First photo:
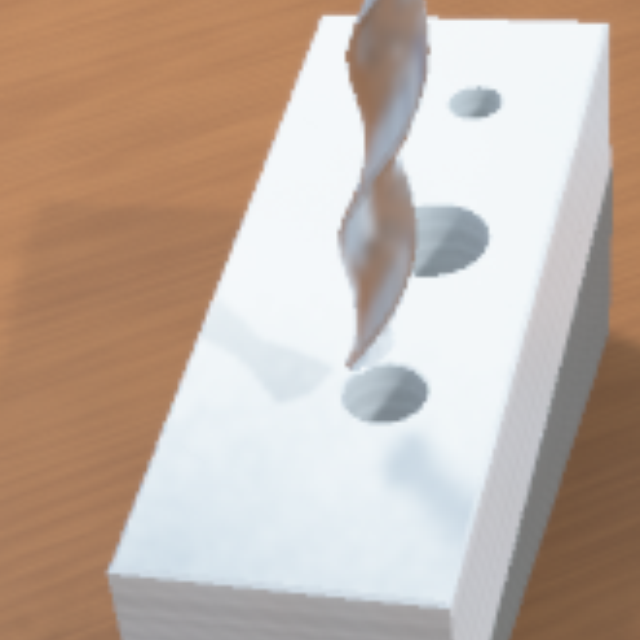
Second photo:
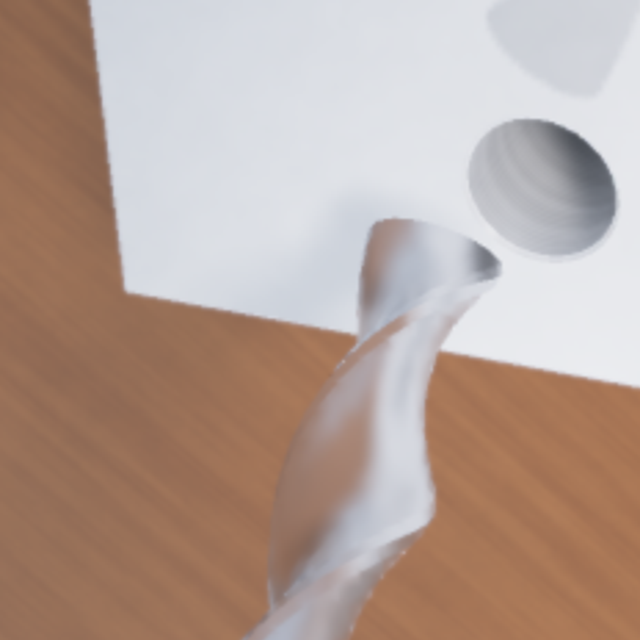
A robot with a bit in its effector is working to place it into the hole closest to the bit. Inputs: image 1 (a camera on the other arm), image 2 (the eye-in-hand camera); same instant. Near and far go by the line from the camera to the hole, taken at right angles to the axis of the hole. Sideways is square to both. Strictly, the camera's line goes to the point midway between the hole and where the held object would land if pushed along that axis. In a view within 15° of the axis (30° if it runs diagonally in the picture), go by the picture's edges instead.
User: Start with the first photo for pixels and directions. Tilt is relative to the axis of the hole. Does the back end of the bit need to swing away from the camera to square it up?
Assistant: No

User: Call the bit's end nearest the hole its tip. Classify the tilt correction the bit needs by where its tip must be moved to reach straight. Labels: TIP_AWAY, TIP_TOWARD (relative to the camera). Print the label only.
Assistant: TIP_AWAY

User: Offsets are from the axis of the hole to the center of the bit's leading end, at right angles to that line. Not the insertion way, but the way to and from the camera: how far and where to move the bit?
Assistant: 3 mm farther from the camera

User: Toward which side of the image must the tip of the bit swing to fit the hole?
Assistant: Right

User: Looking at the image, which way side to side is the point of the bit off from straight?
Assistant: Left

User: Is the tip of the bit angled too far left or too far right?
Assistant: Too far left

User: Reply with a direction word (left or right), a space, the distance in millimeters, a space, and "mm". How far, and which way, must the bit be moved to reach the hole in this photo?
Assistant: right 1 mm

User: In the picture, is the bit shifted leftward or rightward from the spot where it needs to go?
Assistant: It's shifted leftward.
